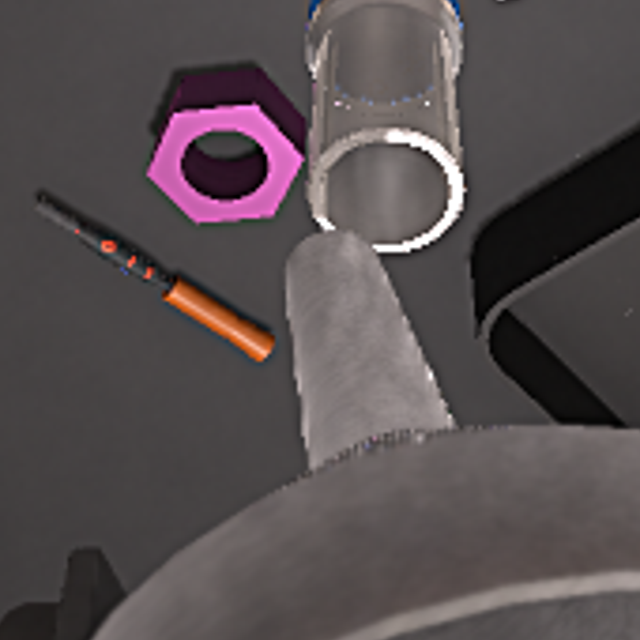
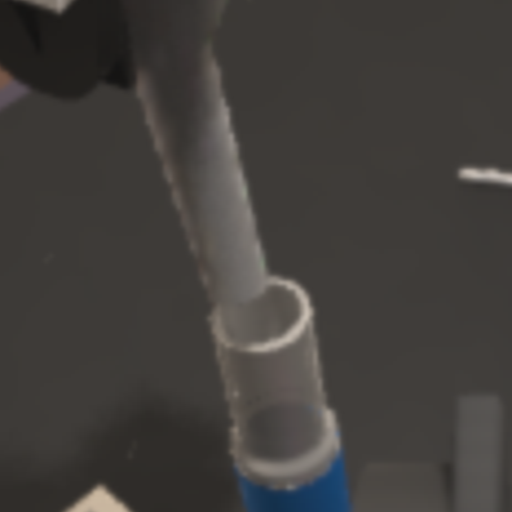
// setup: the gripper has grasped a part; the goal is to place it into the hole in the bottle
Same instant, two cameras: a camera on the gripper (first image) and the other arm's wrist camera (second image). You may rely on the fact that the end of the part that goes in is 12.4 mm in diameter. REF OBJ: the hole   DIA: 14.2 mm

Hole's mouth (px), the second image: [259, 312]
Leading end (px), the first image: [332, 274]
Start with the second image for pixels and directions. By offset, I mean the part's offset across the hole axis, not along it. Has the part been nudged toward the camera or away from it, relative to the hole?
Toward it
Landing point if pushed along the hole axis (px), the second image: [248, 337]
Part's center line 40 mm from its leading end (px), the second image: [171, 57]
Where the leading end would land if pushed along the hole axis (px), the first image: [335, 207]
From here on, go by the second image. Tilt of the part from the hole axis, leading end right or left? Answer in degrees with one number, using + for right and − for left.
4.9
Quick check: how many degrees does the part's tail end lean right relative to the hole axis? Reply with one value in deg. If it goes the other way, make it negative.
-4.9
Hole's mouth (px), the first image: [385, 194]
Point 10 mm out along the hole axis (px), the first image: [386, 251]
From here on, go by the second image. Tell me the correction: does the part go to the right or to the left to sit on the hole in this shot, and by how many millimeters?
To the right, 3 millimeters
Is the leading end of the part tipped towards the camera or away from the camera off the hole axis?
Towards
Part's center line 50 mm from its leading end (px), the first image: [421, 582]
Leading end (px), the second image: [238, 288]
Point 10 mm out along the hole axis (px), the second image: [251, 270]
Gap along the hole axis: 12 mm
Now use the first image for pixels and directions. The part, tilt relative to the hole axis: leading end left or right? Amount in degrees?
Left, 7.9°
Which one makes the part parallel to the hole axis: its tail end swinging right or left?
Left
